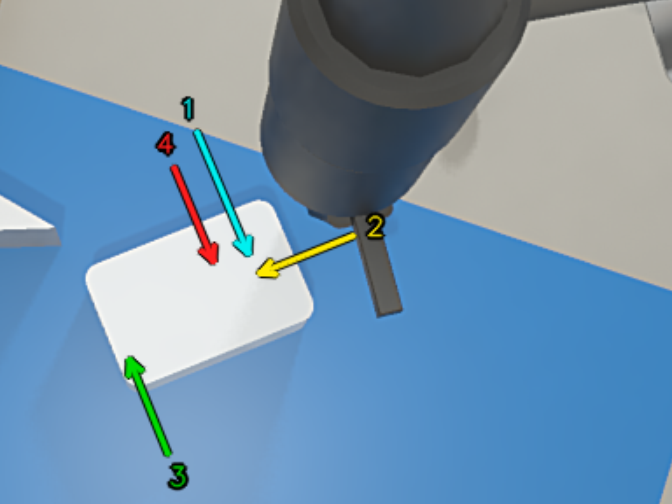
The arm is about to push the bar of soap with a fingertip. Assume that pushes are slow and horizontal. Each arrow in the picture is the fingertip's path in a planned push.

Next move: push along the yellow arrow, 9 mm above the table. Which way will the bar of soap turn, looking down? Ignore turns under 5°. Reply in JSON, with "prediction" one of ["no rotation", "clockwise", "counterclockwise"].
{"prediction": "no rotation"}

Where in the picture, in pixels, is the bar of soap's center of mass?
[198, 298]

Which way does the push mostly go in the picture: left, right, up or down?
left

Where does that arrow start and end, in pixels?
From [353, 235] to [260, 273]
